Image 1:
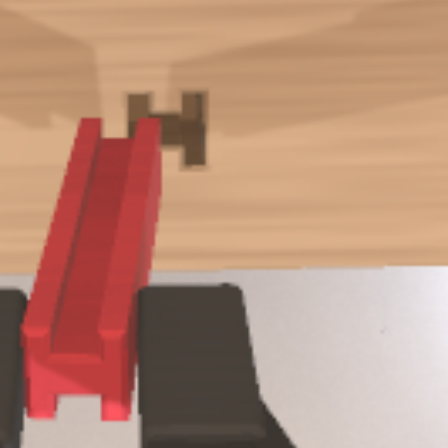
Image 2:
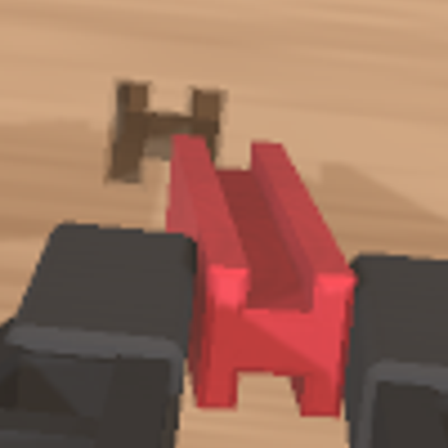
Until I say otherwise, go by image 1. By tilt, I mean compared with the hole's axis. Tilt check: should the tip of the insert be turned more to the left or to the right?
left

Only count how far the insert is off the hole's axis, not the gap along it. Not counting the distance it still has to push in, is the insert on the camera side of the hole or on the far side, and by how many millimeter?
On the camera side, 1 mm.

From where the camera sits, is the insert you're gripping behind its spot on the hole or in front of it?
In front

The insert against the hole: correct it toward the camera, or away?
away

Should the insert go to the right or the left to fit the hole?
It should go to the right.

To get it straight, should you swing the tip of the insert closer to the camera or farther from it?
farther
